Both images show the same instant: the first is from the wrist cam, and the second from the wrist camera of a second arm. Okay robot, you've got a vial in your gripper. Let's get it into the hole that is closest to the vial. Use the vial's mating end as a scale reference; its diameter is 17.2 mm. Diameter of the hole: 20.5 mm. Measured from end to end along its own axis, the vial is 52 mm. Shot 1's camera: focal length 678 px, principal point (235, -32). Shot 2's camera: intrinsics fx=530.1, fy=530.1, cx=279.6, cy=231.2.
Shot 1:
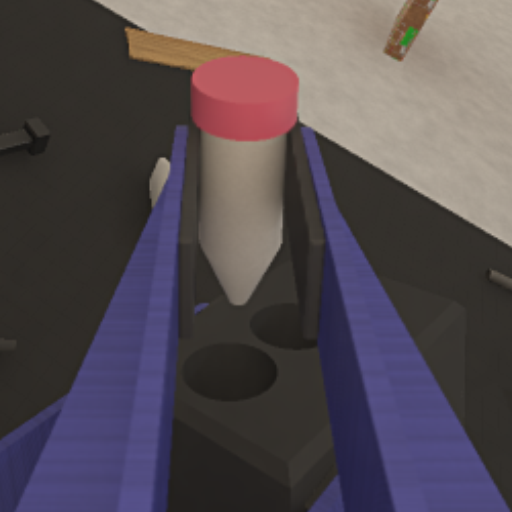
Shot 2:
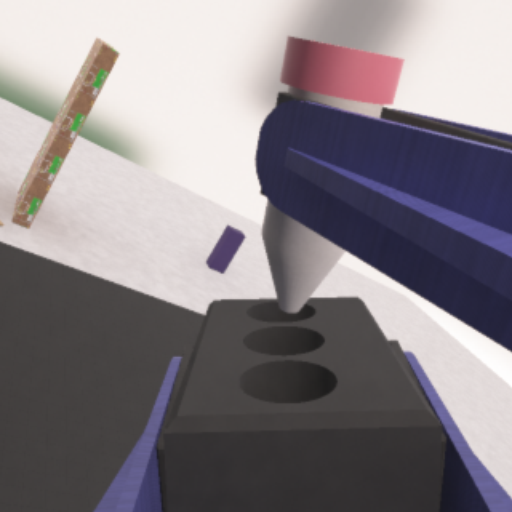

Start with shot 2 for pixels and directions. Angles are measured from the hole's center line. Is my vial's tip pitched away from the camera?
Yes.

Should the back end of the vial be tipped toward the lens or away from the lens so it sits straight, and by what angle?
Away from the lens, 11.2°

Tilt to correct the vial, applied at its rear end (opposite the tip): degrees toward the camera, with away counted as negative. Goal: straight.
-11.2°

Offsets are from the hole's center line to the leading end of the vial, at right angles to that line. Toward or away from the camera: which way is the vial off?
Away from the camera

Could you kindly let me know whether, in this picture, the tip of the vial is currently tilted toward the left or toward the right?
The tip is tilted toward the left.
